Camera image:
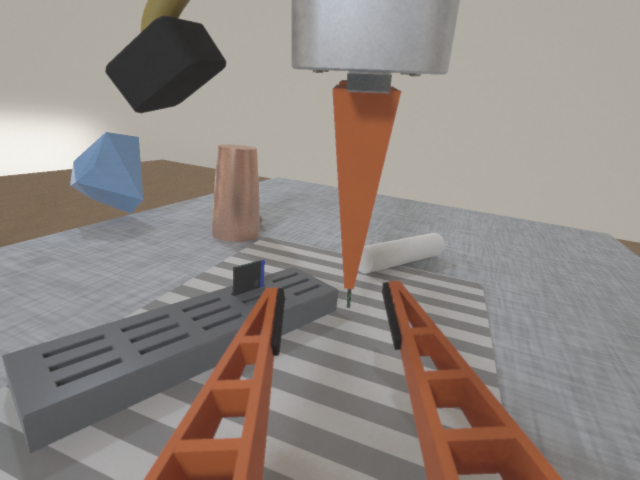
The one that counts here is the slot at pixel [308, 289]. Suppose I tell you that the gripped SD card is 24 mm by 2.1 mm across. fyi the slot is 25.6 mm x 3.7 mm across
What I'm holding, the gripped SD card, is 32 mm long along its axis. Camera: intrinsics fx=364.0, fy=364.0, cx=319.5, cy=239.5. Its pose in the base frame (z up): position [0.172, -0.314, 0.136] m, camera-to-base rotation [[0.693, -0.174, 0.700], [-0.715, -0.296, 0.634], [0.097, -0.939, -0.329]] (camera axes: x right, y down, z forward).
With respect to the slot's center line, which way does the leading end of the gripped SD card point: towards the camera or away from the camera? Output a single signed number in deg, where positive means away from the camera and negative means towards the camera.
7

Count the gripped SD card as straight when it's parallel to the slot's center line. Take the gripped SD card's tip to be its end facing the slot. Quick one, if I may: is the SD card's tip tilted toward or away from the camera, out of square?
Away

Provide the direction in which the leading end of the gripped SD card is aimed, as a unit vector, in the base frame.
[0.12, 0.03, -0.99]

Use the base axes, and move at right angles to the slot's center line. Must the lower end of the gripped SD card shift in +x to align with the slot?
Yes

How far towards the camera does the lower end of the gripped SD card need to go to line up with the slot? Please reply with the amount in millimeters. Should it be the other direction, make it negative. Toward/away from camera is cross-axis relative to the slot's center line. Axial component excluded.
-25

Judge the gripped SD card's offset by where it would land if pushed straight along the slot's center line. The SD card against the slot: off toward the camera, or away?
toward the camera

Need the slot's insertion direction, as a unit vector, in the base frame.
[0.00, 0.00, -1.00]

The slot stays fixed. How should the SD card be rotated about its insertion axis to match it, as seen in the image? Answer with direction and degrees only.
clockwise 39 degrees

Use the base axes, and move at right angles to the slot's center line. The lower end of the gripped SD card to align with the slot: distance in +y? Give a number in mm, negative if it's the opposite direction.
37
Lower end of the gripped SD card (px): (348,296)
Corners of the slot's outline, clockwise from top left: (293,293), (319,283), (322,285), (296,295)
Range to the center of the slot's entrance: 25.9 cm
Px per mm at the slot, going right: 1.4
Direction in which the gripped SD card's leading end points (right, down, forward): [-0.03, 0.90, 0.43]
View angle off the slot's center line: 63 deg
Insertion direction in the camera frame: [-0.10, 0.94, 0.33]
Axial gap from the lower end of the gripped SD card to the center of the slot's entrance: 11 mm
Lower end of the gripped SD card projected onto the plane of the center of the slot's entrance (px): (346,312)
